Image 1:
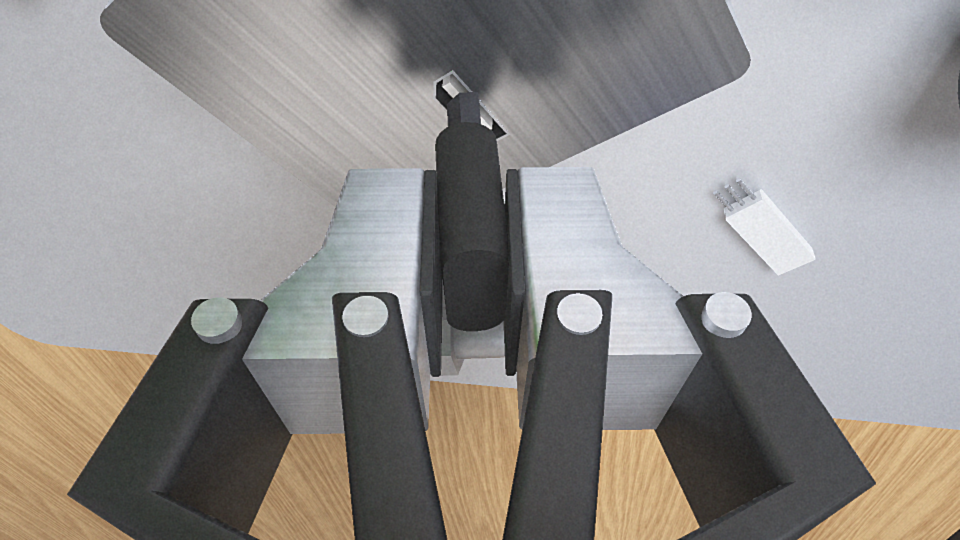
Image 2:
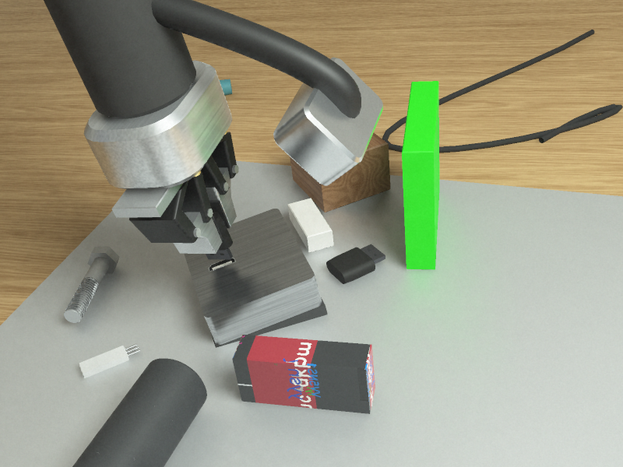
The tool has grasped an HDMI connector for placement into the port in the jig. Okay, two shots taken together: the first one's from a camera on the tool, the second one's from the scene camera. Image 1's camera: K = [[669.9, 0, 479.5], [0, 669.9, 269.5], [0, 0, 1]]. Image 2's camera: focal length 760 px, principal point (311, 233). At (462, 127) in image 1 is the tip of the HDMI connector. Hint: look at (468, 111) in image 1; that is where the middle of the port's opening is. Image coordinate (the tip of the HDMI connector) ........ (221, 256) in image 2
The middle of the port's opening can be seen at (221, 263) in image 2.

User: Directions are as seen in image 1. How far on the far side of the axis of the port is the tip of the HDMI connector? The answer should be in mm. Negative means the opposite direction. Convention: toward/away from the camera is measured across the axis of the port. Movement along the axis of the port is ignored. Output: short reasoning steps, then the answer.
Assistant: Image 1: tip at (462, 127), port at (468, 111)
Image 2: tip at (221, 256), port at (221, 263)
Let g be the gap along the axis, d the offset away from image 1's camera, and s the offset to the right in image 1
s ≈ -0.7 mm
In image 1 it looks 2.3 mm out along the axis: 0.66 g + 0.75 d = 2.3
In image 2 it looks 1.1 mm across the axis (right is positive): -0.79 d - 0.61 s = 1.1
Solving: g = 4.5 mm, d = -0.9 mm
So: -0.9
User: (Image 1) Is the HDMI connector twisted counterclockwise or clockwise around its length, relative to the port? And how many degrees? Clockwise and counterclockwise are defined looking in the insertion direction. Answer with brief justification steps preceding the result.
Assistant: Across its tip, its midline runs from (447, 128) to (477, 126)
Matched to the port, that would run from (450, 134) to (474, 120)
So it's rolled about 36° clockwise
So: 36° clockwise
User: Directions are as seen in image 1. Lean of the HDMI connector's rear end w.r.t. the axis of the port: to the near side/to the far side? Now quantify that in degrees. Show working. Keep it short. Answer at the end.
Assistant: If it were straight, the HDMI connector would be seen about 42° from end-on
It's seen about 44° from end-on
Its rear end leans 44 - 42 = 2° to the far side, so its tip points to the near side
So: 2° to the far side
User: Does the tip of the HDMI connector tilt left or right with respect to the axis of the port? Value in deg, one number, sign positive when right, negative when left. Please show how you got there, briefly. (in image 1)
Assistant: Tip at (462, 127)
20 mm back along its center line: (471, 234)
If it were straight, that would be at (458, 231)
The difference has a component of 13.0 px right
At about 7.52 px/mm, that's 13.0 / 7.52 = 1.7 mm
Its rear end leans asin(1.7 / 20) = 5° that way, so its tip points left
So: -5
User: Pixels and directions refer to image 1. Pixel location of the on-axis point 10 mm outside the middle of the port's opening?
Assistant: (466, 158)
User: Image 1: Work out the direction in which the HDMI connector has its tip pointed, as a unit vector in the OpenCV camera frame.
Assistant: [-0.07, -0.83, 0.55]
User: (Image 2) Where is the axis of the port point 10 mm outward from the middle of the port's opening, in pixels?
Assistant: (216, 249)
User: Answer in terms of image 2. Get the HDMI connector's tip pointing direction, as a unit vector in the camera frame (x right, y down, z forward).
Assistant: [0.26, 0.72, 0.64]
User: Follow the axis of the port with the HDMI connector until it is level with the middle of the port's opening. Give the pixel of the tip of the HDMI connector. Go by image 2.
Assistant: (223, 263)
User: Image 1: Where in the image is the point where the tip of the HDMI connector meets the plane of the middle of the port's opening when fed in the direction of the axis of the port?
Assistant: (463, 107)
